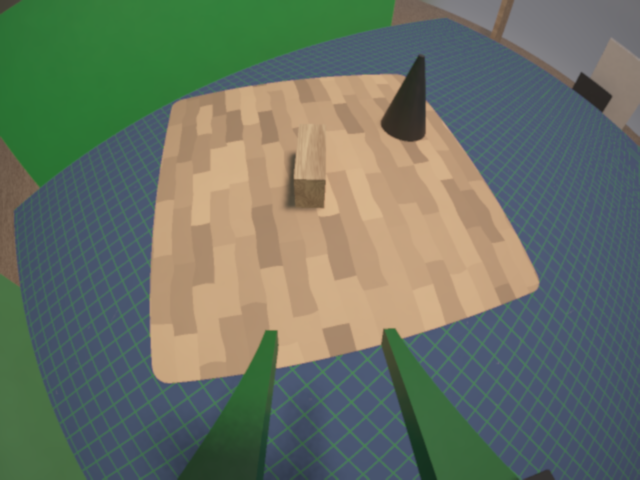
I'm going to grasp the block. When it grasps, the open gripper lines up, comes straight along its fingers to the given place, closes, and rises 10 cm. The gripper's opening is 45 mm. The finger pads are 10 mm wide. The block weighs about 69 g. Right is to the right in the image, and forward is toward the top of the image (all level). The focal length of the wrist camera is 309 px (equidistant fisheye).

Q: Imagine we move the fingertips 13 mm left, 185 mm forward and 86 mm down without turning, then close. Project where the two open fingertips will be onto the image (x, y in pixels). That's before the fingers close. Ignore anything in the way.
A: (286, 166) and (331, 167)

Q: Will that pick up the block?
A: Yes

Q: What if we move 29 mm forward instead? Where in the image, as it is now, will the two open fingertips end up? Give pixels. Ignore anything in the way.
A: (281, 275) and (377, 275)

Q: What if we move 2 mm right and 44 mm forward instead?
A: (286, 249) and (378, 249)

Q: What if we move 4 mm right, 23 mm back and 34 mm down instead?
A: (291, 394) and (377, 391)

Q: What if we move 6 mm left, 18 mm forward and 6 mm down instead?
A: (269, 303) and (364, 303)
